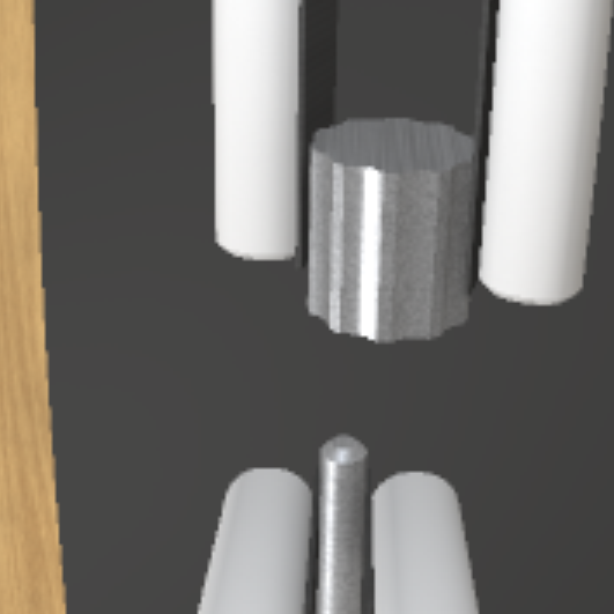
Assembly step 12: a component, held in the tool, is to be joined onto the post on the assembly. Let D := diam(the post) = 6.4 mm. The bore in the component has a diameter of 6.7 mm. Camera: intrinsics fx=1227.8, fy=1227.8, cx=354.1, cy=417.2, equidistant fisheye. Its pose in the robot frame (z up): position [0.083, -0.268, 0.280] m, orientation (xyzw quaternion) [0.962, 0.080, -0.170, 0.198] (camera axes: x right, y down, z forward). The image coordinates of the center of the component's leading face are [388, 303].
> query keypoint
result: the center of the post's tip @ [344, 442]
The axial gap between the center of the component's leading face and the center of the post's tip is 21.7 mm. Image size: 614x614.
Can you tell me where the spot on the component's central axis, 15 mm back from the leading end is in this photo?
[393, 194]
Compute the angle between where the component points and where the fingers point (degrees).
1
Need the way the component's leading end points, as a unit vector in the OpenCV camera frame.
[-0.03, 0.85, 0.53]
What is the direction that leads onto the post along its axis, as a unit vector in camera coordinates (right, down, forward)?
[-0.03, 0.86, 0.50]
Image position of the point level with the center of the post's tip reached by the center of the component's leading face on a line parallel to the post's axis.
[381, 448]
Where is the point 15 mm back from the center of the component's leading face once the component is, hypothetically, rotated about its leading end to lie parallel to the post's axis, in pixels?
[393, 193]
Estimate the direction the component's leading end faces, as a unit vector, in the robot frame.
[0.01, -0.99, -0.14]
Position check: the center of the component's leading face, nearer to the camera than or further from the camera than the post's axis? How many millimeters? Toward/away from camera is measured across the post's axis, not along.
1.4 mm nearer
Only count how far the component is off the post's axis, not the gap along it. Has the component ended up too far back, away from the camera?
No
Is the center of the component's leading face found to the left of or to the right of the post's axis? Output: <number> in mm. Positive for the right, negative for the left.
+5.2
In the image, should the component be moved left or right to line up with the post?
Left
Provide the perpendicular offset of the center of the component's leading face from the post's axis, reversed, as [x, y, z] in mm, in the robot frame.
[-5.3, -0.1, 0.4]
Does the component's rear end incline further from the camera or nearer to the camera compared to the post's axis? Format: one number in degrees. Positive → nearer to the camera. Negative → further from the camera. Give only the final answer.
+1
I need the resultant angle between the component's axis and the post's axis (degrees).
1
